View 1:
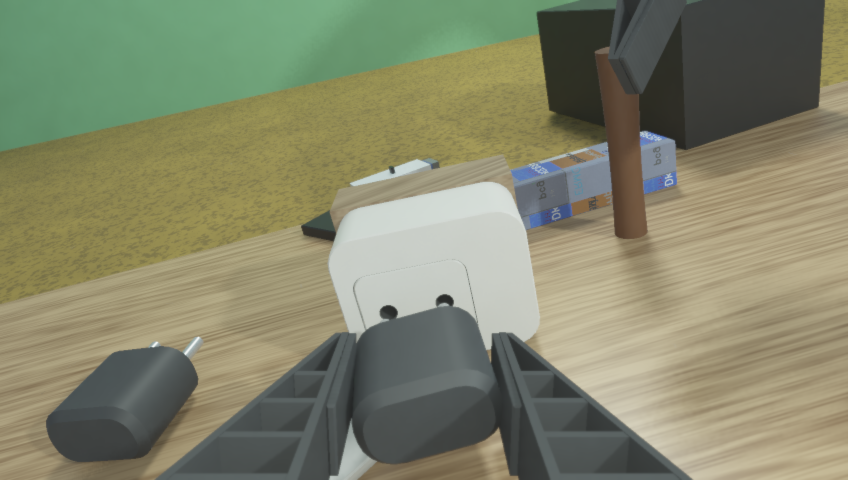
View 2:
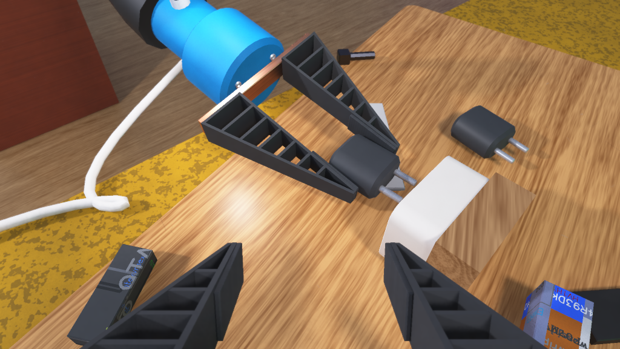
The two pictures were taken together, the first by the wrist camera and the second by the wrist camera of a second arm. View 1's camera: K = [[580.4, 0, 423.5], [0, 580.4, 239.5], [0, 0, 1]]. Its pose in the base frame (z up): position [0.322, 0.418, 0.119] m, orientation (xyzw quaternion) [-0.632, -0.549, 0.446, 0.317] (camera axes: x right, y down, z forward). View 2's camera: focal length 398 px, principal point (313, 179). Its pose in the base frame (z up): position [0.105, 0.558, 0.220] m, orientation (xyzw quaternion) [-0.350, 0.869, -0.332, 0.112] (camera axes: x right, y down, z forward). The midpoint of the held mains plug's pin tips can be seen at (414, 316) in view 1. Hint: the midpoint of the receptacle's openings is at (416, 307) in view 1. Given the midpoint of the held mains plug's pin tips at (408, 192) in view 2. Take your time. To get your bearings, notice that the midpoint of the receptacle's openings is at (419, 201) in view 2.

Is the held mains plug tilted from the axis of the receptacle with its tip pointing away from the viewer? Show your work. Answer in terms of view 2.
Tip at (408, 192)
50 mm back along its center line: (344, 154)
If it were straight, that would be at (348, 152)
The difference has a component of 2.5 px toward the viewer
At about 0.58 px/mm, that's 2.5 / 0.58 = 4.3 mm
Its back end leans asin(4.3 / 50) = 5° that way, so its tip points away from the viewer
So: Yes
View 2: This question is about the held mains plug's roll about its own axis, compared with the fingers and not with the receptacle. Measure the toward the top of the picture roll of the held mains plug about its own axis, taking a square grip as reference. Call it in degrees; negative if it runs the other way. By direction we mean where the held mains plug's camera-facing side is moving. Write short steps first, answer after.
Across its tip, its midline runs from (399, 202) to (417, 181)
Square in the fingers, that would run from (399, 205) to (418, 179)
So it's rolled about 15° toward the top of the picture
So: 15
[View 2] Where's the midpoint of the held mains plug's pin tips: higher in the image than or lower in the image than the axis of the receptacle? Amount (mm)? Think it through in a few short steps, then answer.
Tip at (408, 192), receptacle at (419, 201)
Gap along the axis ≈ 8.5 mm
Pushed straight in, it lands at (420, 199)
Its miss has a component of 2.1 px toward the top of the picture
Scale that way ≈ 1.59 px/mm
Offset = 2.1 / 1.59 = 1.3 mm
So: Higher, 1.3 mm
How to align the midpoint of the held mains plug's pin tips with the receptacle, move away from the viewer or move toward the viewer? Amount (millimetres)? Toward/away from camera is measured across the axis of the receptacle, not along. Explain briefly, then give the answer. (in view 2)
View 2: tip at (408, 192), receptacle at (419, 201)
View 1: tip at (414, 316), receptacle at (416, 307)
Let g be the gap along the axis, d the offset away from view 2's camera, and s the offset downward in view 2
s ≈ -1.3 mm
In view 2 it looks 8.6 mm out along the axis: 0.98 g - 0.2 d = 8.6
In view 1 it looks 2.7 mm out along the axis: 0.51 g + 0.77 d + 0.38 s = 2.7
Solving: g = 8.5 mm, d = -1.5 mm
So: Away, 1.5 mm
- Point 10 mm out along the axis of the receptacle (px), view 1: (416, 324)
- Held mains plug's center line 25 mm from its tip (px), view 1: (420, 360)
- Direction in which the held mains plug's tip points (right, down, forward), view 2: [0.79, 0.51, -0.35]
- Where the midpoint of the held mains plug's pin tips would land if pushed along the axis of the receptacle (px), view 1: (414, 302)
